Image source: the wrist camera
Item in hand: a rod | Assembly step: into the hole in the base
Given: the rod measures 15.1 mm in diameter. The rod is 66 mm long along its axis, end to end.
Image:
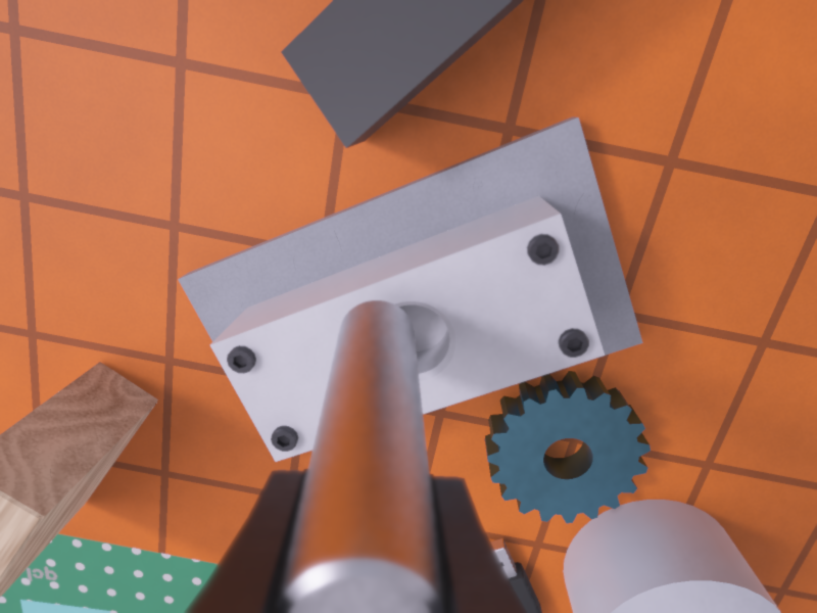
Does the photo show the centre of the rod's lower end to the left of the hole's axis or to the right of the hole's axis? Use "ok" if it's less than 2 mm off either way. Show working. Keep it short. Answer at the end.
Leading end at (376, 333), hole at (411, 342)
Gap along the axis ≈ 7.7 mm
Pushed straight in, it lands at (380, 319)
Its miss has a component of 34.8 px to the left
Scale that way ≈ 4.59 px/mm
Offset = 34.8 / 4.59 = 7.6 mm
=> Left
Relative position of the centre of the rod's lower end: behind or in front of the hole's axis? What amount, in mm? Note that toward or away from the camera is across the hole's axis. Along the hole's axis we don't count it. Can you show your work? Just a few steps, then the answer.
Leading end at (376, 333), hole at (411, 342)
Gap along the axis ≈ 7.7 mm
Pushed straight in, it lands at (380, 319)
Its miss has a component of 16.7 px toward the viewer
Scale that way ≈ 4.24 px/mm
Offset = 16.7 / 4.24 = 3.9 mm
=> 3.9 mm in front
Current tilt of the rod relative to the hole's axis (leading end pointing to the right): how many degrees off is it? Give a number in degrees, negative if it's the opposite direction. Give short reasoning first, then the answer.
Leading end at (376, 333)
50 mm back along its center line: (367, 506)
If it were straight, that would be at (330, 499)
The difference has a component of 37.4 px to the right
At about 8.63 px/mm, that's 37.4 / 8.63 = 4.3 mm
Its back end leans asin(4.3 / 50) = 5° that way, so its leading end points to the left
=> -5
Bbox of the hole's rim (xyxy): [374, 306, 449, 376]
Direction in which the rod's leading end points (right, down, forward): [-0.03, -0.36, 0.93]
